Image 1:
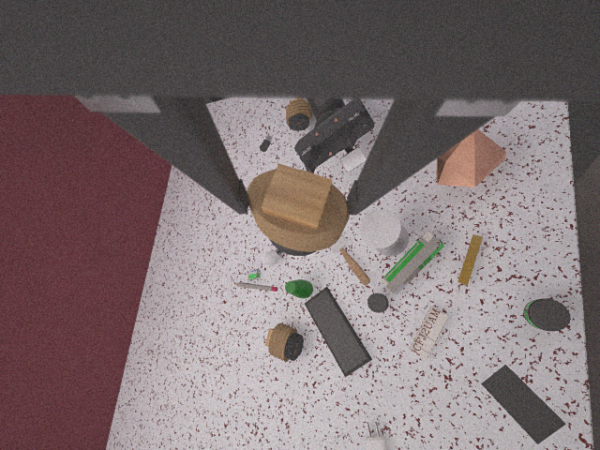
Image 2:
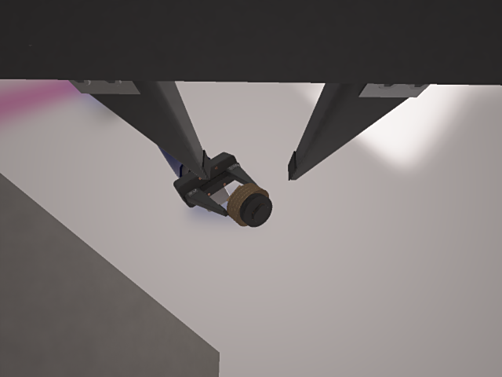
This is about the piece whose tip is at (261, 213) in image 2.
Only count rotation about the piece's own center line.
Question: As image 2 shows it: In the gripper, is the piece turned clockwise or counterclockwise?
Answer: counterclockwise
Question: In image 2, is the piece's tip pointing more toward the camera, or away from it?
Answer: toward
